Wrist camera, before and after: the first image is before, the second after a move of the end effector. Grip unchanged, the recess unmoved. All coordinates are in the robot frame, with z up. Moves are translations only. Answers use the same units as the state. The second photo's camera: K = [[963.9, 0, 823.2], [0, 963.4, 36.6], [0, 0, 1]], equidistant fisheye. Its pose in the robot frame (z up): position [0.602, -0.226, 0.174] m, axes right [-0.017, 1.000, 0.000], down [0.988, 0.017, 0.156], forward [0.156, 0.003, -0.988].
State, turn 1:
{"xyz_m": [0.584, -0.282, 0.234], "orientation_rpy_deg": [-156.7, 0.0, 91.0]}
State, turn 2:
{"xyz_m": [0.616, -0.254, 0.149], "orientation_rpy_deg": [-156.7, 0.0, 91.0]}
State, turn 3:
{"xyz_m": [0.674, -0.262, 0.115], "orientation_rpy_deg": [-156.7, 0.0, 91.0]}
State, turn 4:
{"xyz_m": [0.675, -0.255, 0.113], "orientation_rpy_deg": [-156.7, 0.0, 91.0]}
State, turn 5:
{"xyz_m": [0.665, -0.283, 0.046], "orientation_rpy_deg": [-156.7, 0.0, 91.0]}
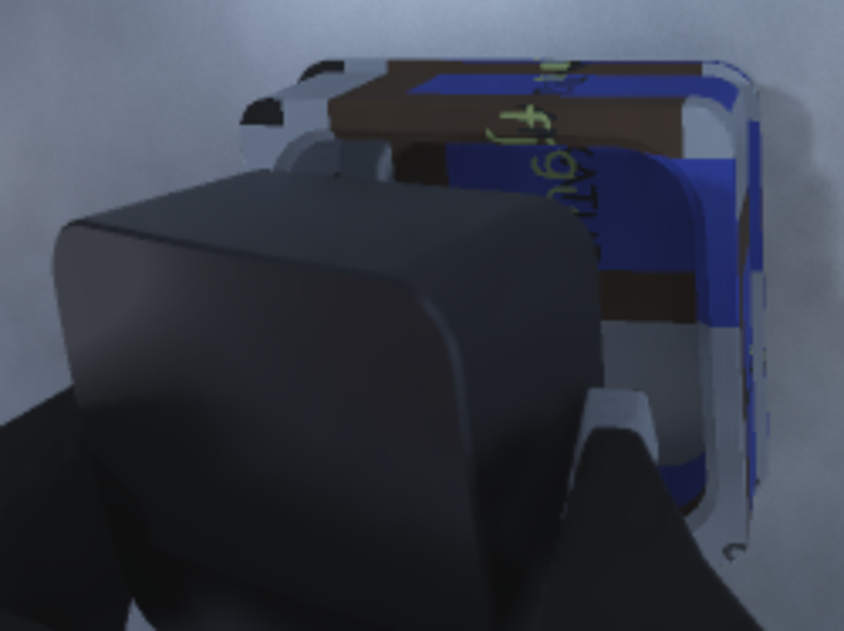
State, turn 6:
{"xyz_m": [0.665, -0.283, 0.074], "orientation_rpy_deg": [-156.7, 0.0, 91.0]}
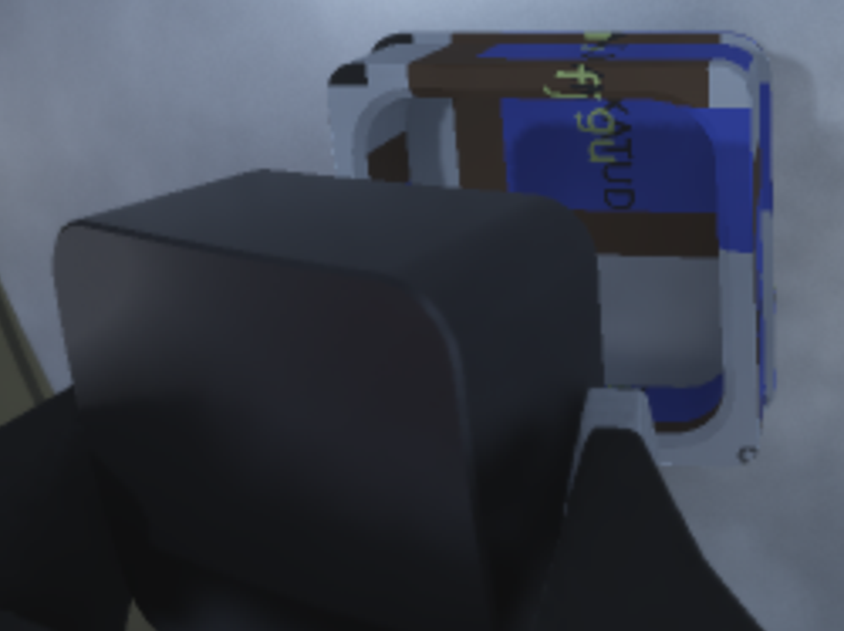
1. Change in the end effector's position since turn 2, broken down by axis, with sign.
[0.049, -0.029, -0.075]
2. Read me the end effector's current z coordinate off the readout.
0.074
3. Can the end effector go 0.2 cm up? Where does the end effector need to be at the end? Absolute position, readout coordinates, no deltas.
[0.665, -0.283, 0.076]
